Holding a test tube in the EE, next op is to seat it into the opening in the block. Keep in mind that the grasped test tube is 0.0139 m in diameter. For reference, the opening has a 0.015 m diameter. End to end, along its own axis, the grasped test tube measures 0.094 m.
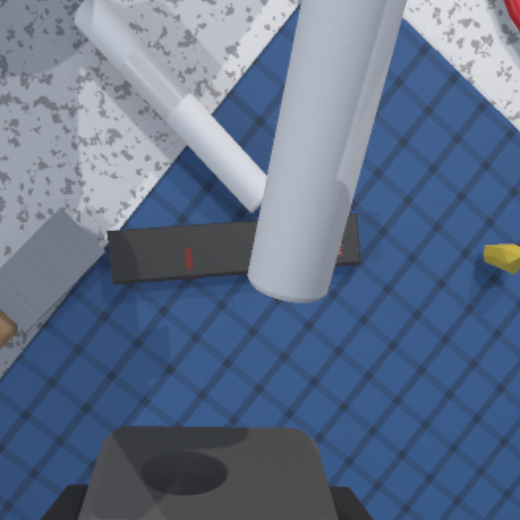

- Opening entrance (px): (185, 471)
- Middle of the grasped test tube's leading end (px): (286, 287)
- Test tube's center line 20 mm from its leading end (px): (315, 164)
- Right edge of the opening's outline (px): (228, 472)
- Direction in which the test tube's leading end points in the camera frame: [-0.18, 0.82, 0.54]
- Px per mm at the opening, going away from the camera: 3.1
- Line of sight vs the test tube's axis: 70 degrees
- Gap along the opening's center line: 28.7 mm
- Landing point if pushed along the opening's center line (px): (276, 435)
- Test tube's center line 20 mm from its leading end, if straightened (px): (294, 160)

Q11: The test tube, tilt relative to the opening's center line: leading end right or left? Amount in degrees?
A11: 9 degrees left

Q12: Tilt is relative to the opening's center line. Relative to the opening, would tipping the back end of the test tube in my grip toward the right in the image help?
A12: No

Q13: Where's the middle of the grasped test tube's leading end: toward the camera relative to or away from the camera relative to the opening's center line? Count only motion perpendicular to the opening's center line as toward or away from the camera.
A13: Away

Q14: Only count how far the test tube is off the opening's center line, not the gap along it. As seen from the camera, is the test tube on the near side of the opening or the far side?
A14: far

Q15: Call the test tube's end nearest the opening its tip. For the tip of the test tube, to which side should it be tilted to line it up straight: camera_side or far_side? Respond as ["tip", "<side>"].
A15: ["tip", "camera_side"]

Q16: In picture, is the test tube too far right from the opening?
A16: Yes

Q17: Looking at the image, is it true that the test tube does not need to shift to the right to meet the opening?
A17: Yes
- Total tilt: 10 degrees
